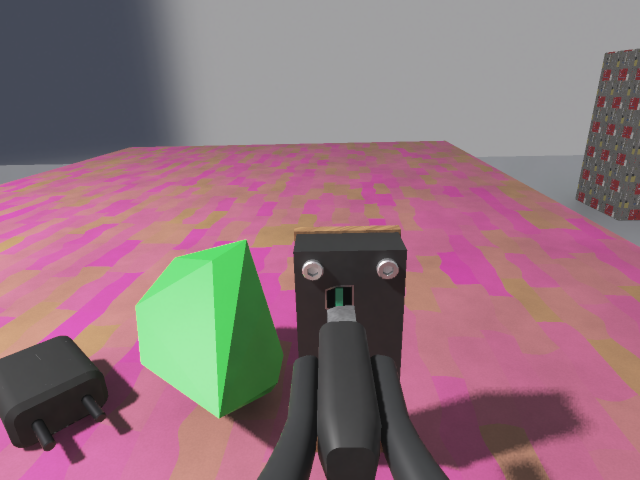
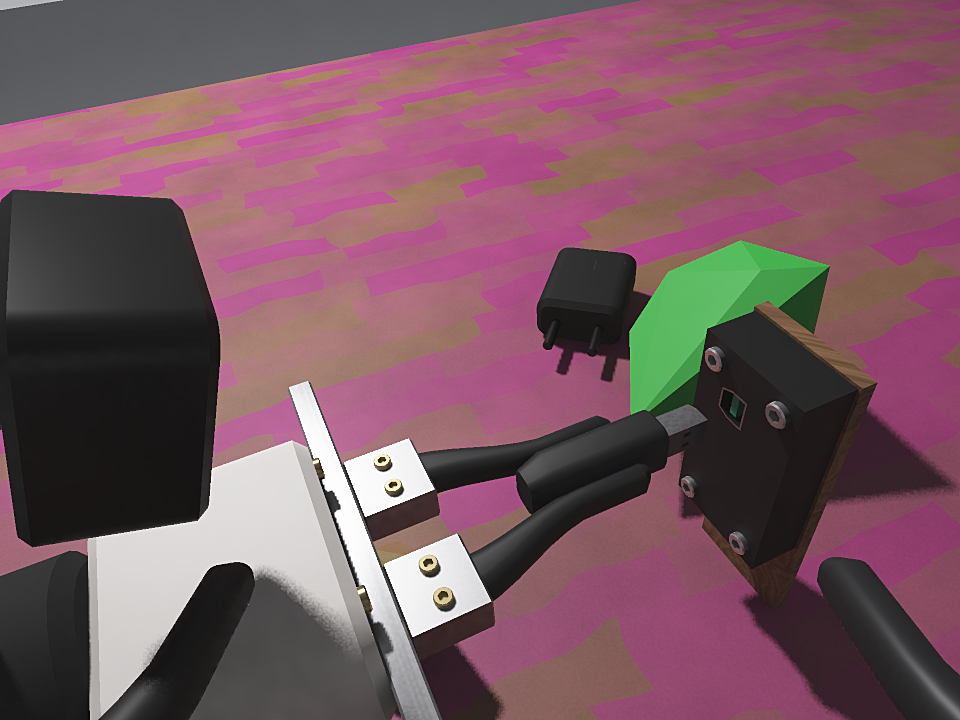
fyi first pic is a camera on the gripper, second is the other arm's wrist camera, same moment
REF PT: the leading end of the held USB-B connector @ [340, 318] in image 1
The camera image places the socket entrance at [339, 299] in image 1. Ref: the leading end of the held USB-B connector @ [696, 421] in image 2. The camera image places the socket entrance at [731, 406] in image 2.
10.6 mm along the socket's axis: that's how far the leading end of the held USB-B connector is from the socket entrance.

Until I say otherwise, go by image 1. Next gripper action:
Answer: It's lined up and straight, so push it straight in.
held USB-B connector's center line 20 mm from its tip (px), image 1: [343, 365]
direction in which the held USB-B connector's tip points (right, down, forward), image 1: [0.03, -0.35, 0.94]
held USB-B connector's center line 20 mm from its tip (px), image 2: [626, 450]
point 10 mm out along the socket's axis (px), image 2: [698, 420]
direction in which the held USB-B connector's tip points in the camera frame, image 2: [0.91, -0.32, 0.26]
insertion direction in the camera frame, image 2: [0.91, -0.32, 0.26]
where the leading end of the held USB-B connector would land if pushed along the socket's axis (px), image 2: [731, 406]
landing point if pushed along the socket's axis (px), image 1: [339, 299]

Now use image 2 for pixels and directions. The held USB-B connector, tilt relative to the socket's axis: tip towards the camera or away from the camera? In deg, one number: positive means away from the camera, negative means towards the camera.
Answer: 0
